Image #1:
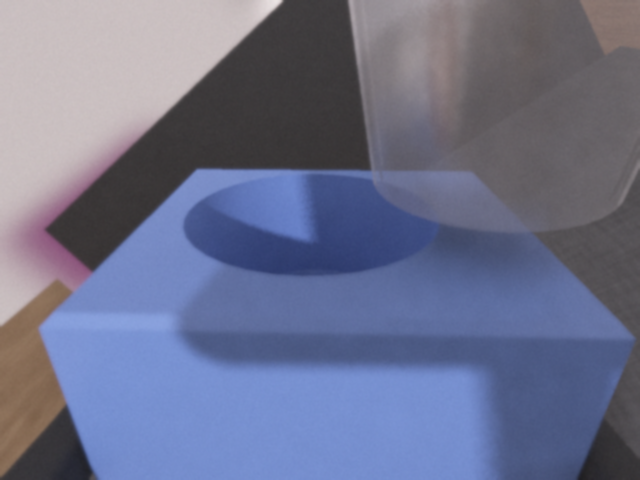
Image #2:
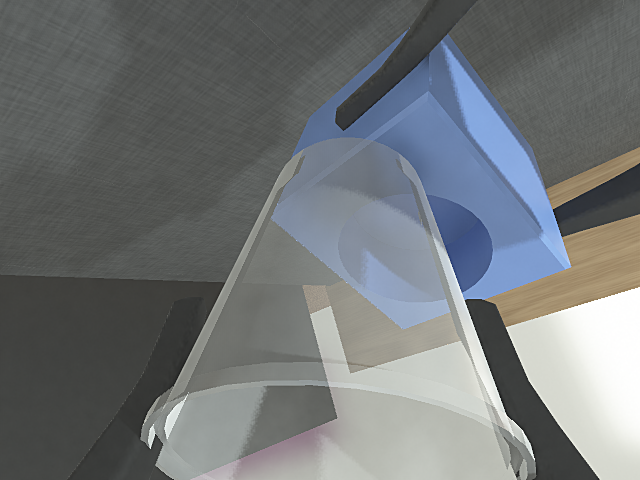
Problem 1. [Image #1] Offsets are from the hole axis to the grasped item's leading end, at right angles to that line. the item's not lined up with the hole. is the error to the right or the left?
to the right
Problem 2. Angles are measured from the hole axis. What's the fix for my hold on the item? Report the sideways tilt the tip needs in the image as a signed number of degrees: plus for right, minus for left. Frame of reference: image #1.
-3.5°
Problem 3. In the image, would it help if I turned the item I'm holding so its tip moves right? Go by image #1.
No
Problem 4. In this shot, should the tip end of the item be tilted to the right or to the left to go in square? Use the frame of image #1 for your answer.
It should be tilted to the left.
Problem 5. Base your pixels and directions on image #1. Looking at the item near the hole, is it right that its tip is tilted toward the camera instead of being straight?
No
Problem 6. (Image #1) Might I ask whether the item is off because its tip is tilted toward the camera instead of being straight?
No
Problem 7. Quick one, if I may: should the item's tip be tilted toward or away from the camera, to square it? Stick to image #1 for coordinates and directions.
Toward
